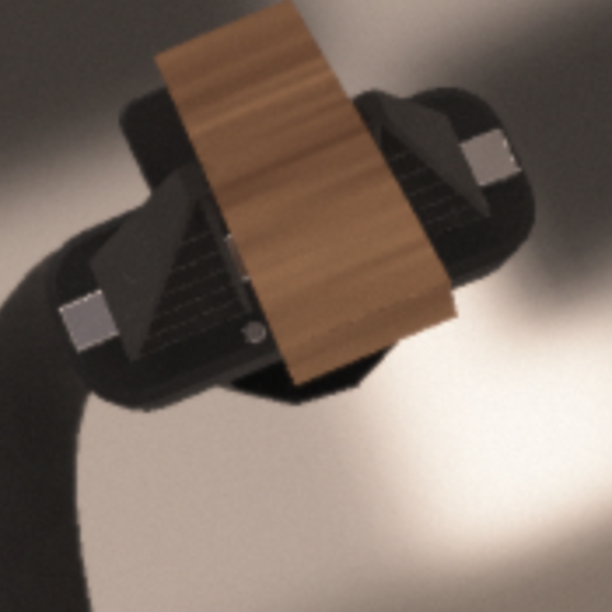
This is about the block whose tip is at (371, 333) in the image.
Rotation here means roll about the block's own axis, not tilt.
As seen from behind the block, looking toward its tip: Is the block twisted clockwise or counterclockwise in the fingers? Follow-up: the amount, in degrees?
clockwise, 2°
